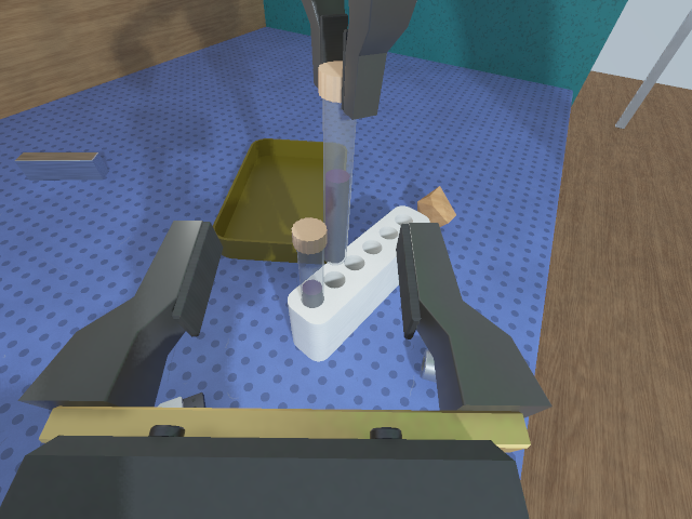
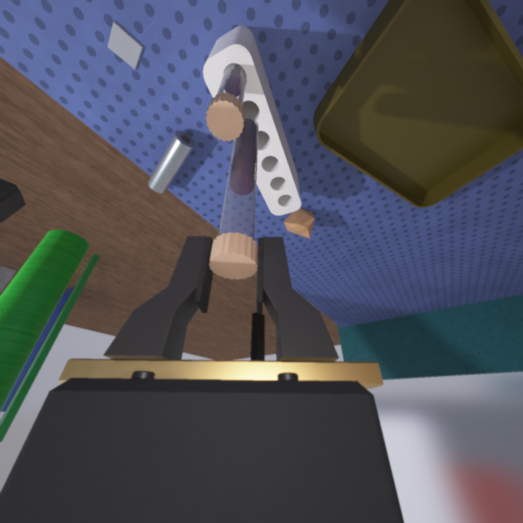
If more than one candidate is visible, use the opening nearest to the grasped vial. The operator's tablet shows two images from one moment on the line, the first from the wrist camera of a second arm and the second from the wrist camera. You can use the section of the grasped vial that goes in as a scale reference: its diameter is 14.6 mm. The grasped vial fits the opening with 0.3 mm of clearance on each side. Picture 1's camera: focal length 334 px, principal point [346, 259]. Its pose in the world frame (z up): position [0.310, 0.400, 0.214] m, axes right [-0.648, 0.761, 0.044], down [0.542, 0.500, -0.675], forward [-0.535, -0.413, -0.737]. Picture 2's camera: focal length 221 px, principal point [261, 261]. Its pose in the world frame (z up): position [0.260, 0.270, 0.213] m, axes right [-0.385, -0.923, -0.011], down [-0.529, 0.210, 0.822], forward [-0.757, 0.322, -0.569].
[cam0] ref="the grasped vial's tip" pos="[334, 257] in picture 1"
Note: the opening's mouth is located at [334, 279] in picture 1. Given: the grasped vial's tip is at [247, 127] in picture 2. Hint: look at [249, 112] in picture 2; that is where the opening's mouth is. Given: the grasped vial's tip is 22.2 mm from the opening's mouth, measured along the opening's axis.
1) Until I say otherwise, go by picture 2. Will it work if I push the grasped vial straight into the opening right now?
Yes. It's lined up and straight, so push it straight in.
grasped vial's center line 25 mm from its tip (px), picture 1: [335, 228]
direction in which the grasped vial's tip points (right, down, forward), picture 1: [-0.05, 0.67, 0.74]
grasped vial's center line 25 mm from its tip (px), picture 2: [245, 147]
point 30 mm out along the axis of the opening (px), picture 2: [247, 133]
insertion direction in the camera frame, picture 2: [0.01, -0.82, 0.57]
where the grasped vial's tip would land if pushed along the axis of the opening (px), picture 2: [249, 112]
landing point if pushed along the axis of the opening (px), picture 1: [334, 279]
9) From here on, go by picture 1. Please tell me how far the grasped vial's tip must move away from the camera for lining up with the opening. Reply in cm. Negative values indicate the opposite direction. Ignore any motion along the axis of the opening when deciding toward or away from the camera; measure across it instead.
0.0
